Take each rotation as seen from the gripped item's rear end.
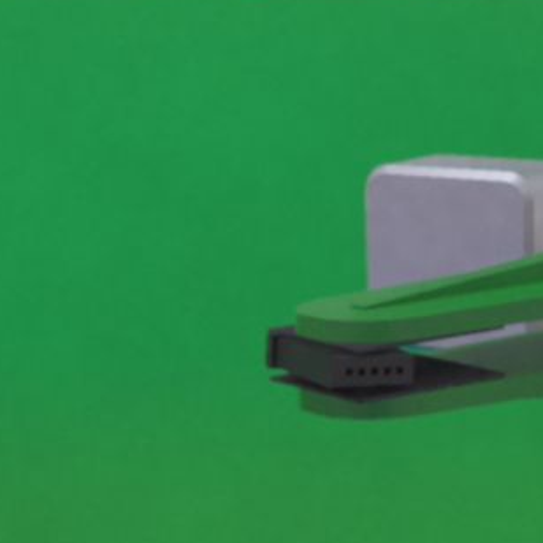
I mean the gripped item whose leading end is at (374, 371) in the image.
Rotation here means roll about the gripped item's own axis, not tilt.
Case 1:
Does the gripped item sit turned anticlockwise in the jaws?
yes
